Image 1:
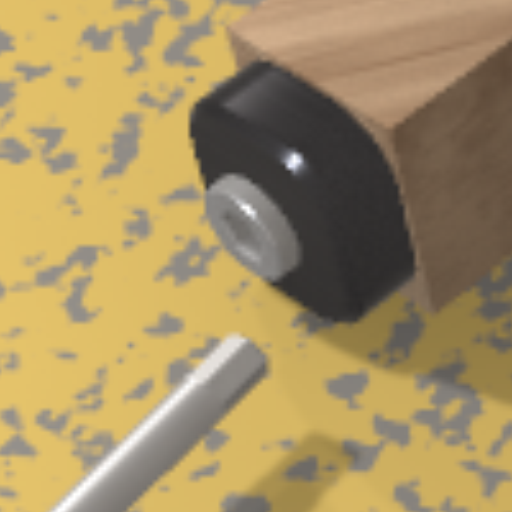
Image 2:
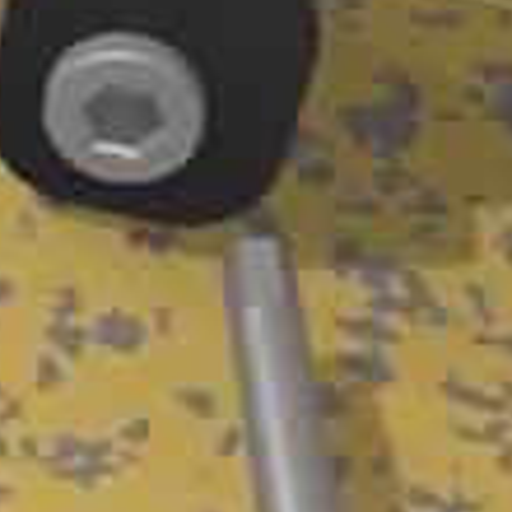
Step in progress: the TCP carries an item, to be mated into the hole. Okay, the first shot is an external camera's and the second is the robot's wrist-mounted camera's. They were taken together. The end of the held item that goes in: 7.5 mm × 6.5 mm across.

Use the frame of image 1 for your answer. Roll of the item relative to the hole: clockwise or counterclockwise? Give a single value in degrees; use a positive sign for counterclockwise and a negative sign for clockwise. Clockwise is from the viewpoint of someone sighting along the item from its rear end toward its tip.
16
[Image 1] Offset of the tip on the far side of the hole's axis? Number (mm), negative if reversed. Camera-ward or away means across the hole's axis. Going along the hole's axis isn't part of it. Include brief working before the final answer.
Image 1: tip at [251, 351], hole at [241, 235]
Image 2: tip at [255, 259], hole at [123, 121]
Let g be the gap along the axis, d the offset away from image 1's camera, and s the offset downward in image 1
s ≈ 13.6 mm
In image 1 it looks 8.8 mm out along the axis: 0.93 g + 0.37 d = 8.8
In image 2 it looks 14.3 mm across the axis (right is positive): -0.74 d + 0.67 s = 14.3
Solving: g = 12.3 mm, d = -7.0 mm
=> -7.0
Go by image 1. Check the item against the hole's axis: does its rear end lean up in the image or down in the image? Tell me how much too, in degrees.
down, 6°
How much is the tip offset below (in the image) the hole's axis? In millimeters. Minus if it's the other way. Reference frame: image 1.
13.6
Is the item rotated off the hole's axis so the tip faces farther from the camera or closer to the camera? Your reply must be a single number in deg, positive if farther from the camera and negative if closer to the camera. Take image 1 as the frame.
5
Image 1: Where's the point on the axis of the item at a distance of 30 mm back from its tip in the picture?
[104, 494]
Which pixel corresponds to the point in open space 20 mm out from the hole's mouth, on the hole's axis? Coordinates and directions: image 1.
[131, 317]
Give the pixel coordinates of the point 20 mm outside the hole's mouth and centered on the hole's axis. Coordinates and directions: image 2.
[111, 250]
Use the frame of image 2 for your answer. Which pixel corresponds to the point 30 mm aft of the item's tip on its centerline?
[293, 482]
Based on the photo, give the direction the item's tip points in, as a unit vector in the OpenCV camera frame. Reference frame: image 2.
[-0.15, -0.78, 0.61]
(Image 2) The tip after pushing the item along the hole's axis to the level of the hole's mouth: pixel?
[257, 182]
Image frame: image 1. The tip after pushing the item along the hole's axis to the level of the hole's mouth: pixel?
[318, 300]
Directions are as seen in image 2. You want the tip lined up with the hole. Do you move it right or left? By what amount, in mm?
left, 13.9 mm
